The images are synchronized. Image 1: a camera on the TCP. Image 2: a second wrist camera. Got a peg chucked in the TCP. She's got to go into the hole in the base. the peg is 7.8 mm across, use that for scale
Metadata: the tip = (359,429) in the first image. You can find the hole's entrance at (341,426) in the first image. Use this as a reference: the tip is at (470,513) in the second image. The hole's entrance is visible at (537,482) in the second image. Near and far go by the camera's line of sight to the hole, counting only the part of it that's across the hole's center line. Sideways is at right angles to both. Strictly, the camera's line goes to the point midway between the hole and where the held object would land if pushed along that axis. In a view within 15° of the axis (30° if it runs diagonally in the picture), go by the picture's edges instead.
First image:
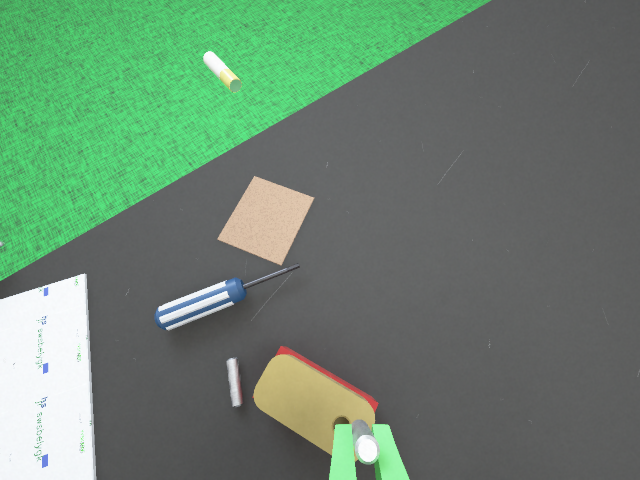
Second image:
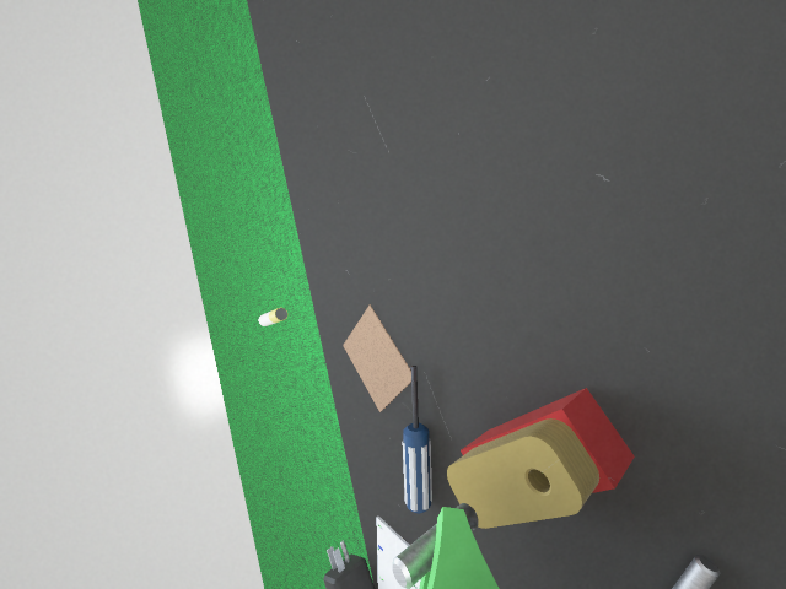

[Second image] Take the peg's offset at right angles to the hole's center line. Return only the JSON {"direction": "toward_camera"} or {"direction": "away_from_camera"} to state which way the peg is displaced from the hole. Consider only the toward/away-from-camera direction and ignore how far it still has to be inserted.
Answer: {"direction": "toward_camera"}
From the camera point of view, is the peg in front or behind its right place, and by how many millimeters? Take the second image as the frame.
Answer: In front, 5 mm
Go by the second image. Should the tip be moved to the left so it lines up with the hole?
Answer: no
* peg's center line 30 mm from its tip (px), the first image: (367,450)
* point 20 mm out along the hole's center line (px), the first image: (343,437)
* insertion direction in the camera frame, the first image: [0.01, 0.36, 0.93]
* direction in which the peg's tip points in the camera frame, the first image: [0.02, 0.39, 0.92]
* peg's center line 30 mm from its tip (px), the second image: (399,574)
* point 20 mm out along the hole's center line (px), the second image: (511,510)
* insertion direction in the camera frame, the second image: [0.73, -0.16, 0.67]
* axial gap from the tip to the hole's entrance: 38 mm
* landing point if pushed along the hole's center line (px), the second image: (528,459)
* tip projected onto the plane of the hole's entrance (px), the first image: (352,411)
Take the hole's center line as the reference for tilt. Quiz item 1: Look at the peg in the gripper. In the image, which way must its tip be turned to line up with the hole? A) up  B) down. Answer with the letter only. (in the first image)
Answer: A
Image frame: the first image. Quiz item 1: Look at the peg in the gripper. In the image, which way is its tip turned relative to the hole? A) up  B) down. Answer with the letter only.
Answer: B
